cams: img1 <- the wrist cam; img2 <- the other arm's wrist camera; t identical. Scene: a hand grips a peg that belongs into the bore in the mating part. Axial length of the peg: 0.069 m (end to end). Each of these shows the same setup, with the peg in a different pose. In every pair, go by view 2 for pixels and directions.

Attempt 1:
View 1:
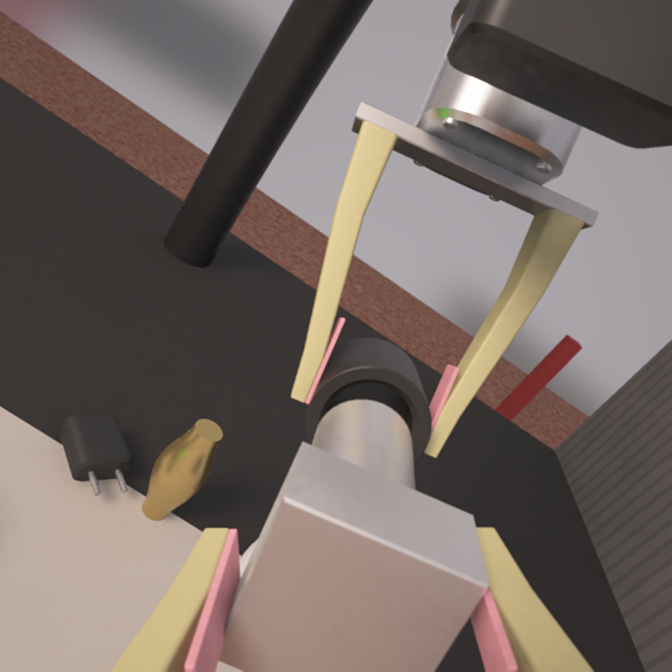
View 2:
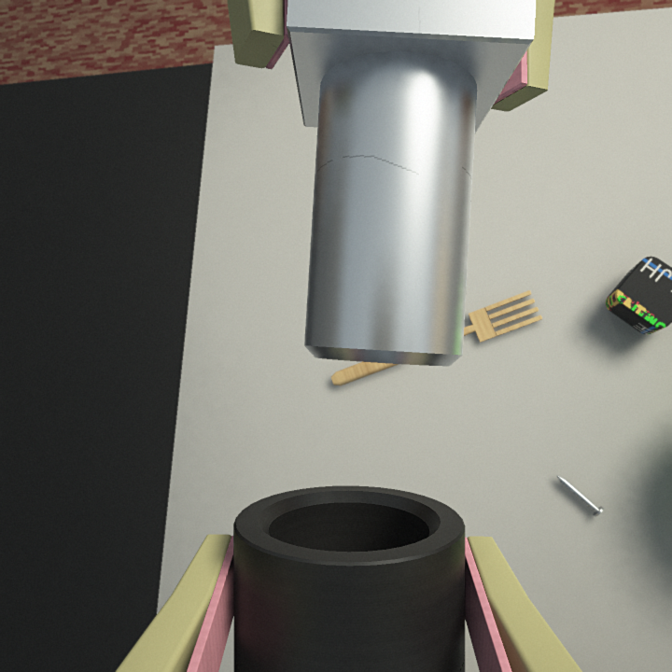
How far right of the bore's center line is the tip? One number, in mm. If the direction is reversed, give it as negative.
6.1
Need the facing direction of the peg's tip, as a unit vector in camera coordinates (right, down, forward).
[-0.06, 1.00, -0.02]

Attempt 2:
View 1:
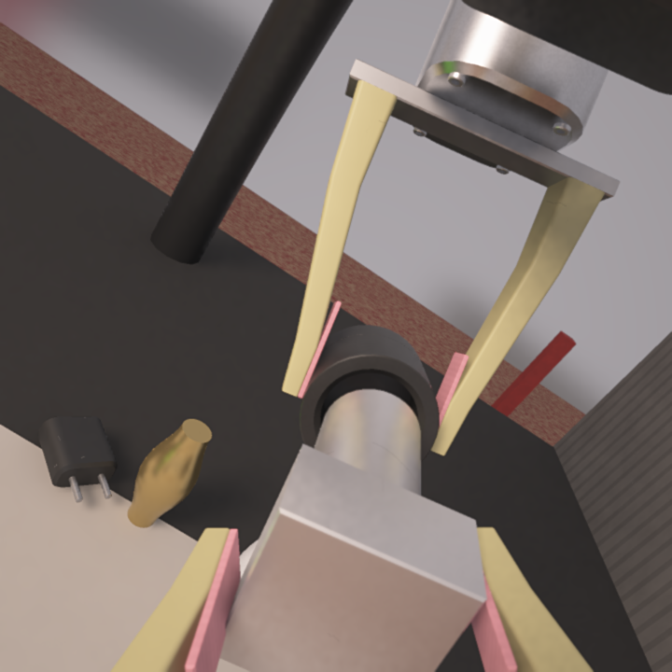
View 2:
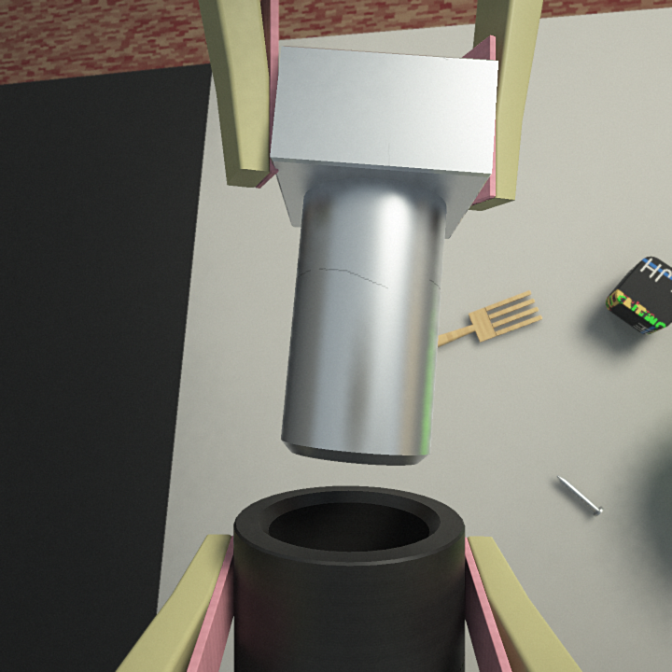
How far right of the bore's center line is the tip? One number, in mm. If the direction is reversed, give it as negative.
1.0
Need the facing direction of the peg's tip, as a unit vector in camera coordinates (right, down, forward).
[-0.09, 0.99, -0.11]

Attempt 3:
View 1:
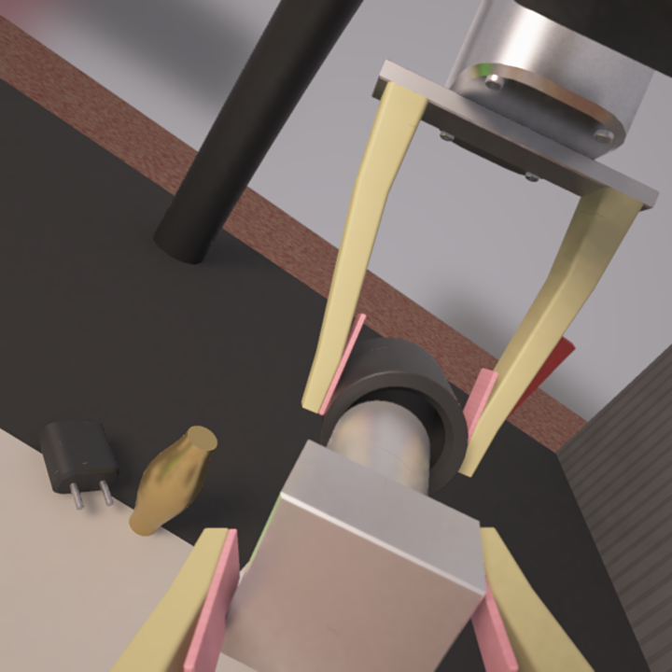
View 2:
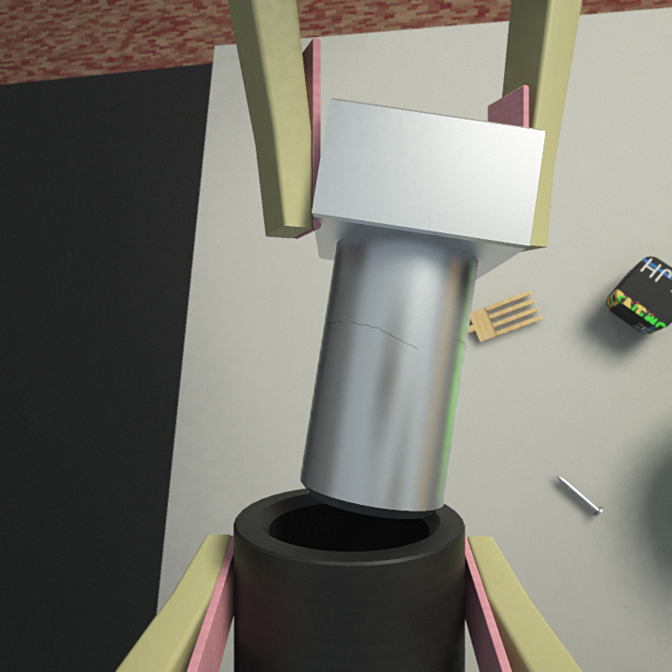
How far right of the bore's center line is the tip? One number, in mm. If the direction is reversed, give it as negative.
4.0
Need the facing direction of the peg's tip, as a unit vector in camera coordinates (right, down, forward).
[-0.15, 0.99, -0.06]

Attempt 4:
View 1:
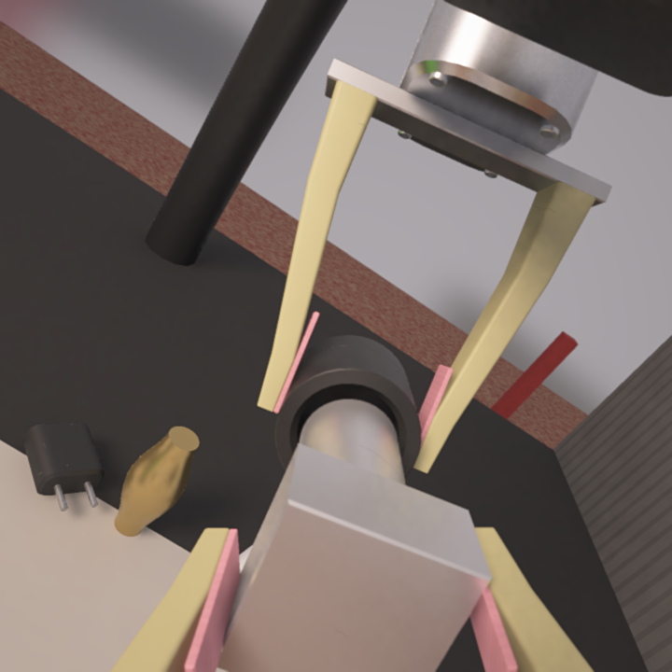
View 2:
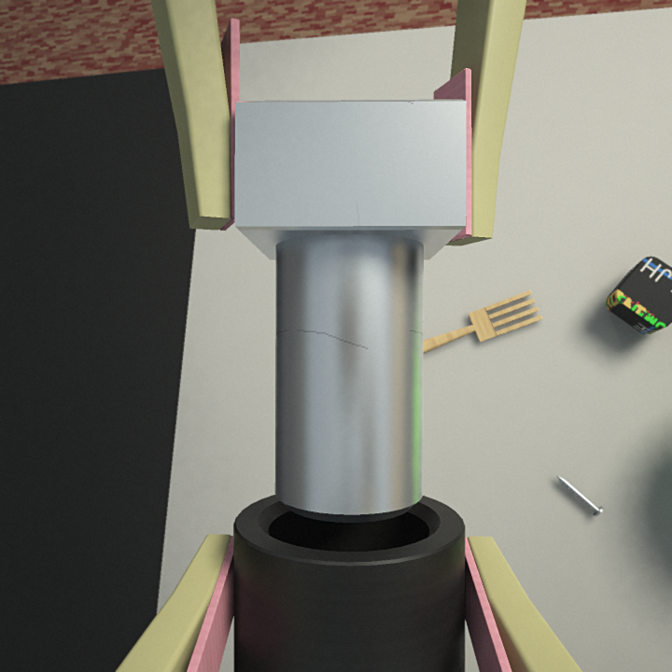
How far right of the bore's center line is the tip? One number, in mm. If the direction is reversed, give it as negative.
0.0
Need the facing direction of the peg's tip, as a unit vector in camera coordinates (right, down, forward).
[0.00, 1.00, 0.00]

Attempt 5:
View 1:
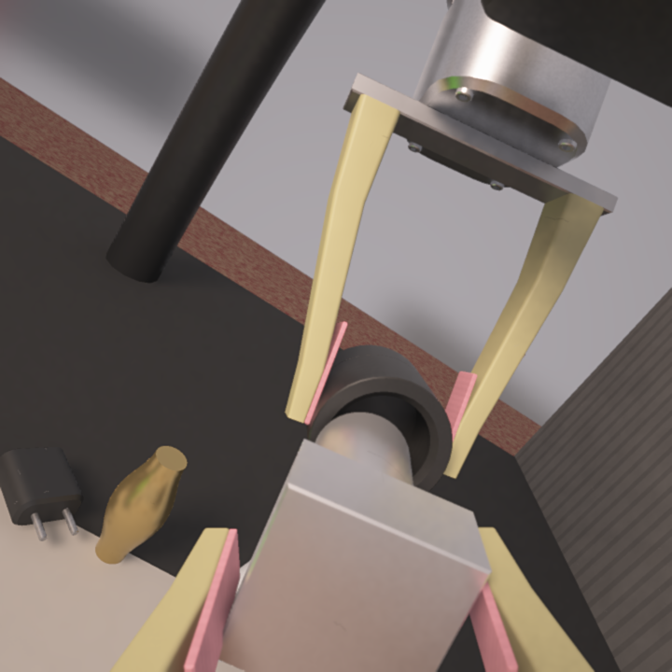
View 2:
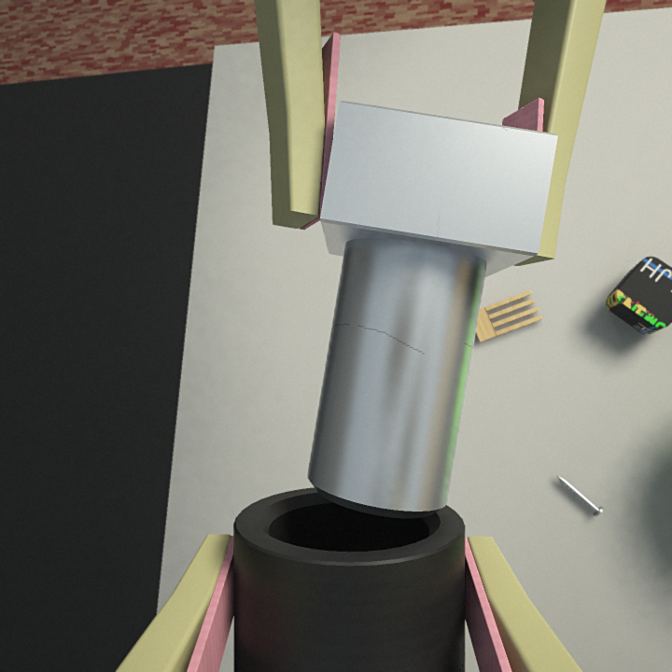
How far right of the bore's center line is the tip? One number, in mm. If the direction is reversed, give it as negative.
5.1
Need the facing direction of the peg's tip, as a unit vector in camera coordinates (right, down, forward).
[-0.16, 0.99, 0.00]

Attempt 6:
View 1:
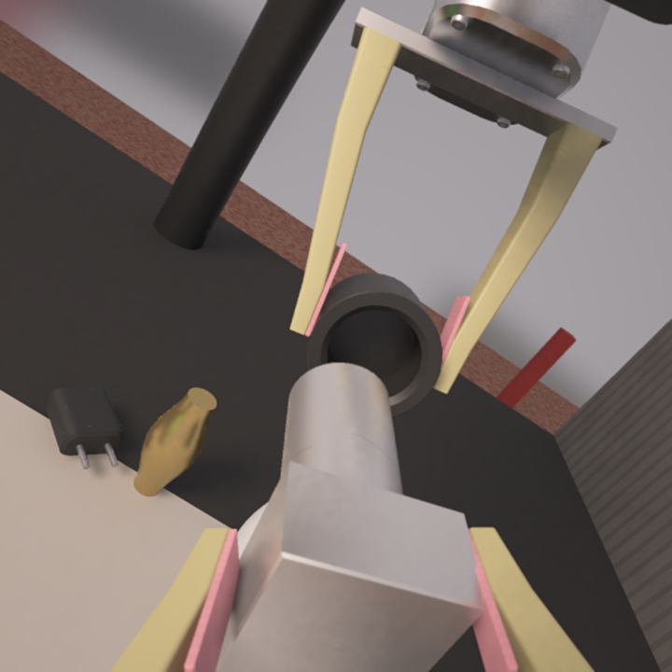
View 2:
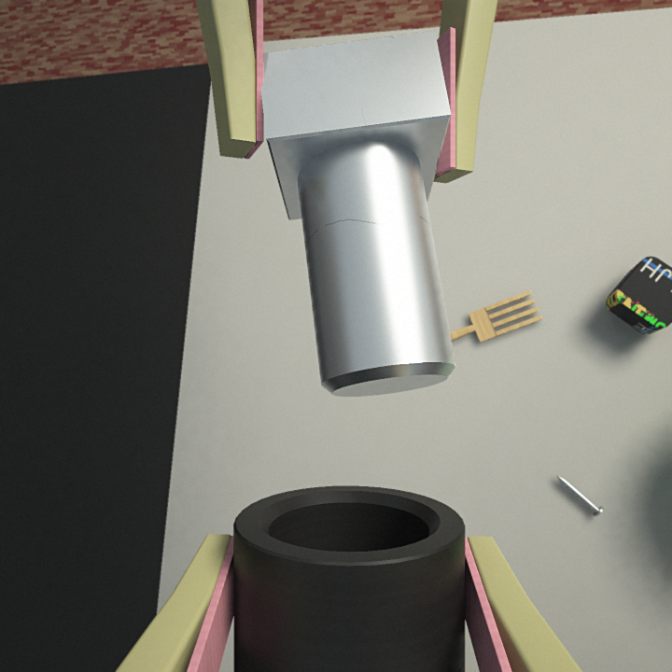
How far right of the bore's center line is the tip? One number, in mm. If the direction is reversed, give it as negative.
8.0
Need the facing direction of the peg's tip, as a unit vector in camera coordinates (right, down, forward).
[0.12, 0.96, -0.23]
